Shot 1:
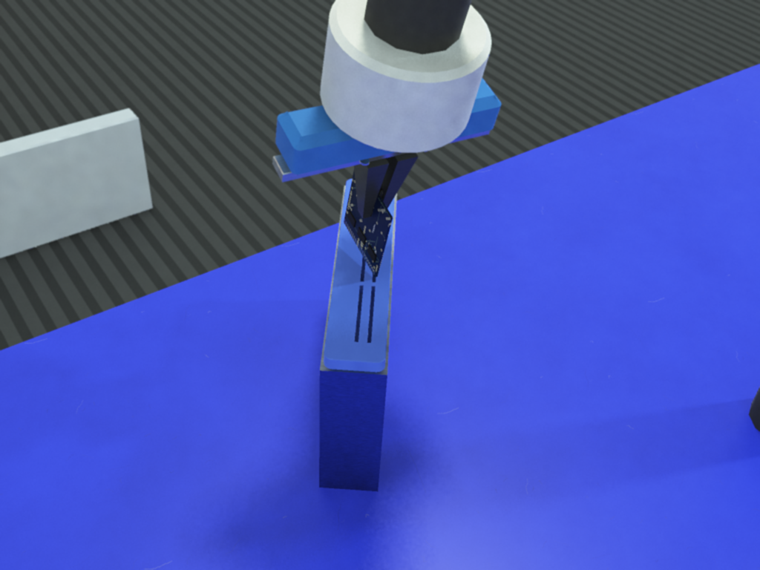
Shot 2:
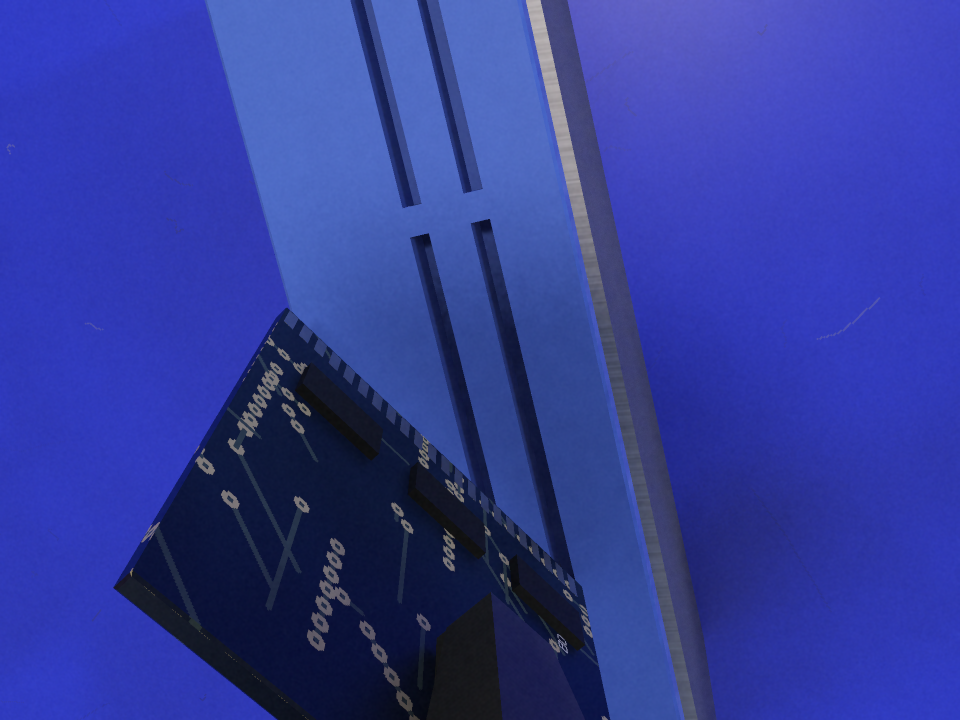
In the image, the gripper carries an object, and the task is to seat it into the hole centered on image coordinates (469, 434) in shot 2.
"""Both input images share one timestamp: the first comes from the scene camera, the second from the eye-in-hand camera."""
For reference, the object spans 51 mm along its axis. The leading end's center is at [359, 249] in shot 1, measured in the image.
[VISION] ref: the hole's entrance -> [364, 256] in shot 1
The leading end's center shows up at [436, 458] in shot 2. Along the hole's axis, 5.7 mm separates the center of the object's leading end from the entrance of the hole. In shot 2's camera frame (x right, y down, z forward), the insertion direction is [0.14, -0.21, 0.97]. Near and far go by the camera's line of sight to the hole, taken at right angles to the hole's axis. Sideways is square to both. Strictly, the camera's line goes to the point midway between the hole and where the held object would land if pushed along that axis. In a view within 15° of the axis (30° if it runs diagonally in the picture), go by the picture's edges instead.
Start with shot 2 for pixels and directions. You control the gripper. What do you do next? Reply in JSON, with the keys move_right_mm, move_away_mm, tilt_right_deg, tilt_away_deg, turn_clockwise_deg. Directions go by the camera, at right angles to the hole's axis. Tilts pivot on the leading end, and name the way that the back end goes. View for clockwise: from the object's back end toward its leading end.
{"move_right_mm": 1.8, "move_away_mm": -2.1, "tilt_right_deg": -11, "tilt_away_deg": -2, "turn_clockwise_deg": 29}
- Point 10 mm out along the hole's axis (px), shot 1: [364, 243]
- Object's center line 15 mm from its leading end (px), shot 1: [363, 232]
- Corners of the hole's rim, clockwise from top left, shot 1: [364, 232], [368, 233], [363, 281], [360, 281]
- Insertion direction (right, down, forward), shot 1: [-0.05, 0.75, 0.66]
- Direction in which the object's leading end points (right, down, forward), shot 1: [-0.17, 0.63, 0.76]
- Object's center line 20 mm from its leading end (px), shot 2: [432, 553]
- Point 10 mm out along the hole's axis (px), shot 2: [454, 462]
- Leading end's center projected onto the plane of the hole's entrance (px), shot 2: [446, 442]
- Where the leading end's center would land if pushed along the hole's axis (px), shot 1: [359, 256]
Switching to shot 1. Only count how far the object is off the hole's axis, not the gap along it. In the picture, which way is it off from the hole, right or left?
left
